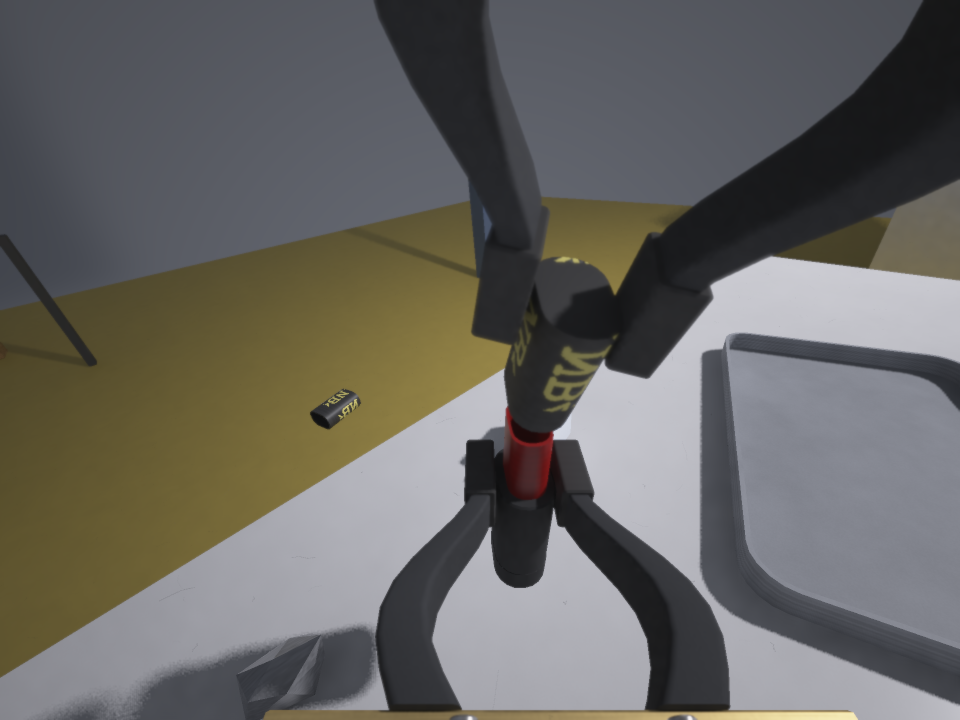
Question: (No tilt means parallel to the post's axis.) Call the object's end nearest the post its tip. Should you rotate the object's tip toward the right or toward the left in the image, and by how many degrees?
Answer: Toward the right, 10°

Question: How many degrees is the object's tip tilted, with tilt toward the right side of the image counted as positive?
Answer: -10°

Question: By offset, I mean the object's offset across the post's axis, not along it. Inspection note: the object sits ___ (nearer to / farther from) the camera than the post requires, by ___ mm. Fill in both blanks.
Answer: Nearer to, 4.7 mm

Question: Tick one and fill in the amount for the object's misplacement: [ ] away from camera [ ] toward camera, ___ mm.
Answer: Toward camera, 4.7 mm

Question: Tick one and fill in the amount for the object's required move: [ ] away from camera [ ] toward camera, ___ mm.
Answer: Away from camera, 4.7 mm

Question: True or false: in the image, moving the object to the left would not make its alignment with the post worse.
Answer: True

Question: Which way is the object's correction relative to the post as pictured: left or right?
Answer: Left

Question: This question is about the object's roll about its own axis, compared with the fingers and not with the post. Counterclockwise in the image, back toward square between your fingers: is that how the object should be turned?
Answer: No

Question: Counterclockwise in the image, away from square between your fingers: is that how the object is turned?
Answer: Yes

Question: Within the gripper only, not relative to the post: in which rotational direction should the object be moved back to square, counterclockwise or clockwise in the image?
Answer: Clockwise

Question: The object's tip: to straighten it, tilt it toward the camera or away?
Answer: Toward, by 17°.
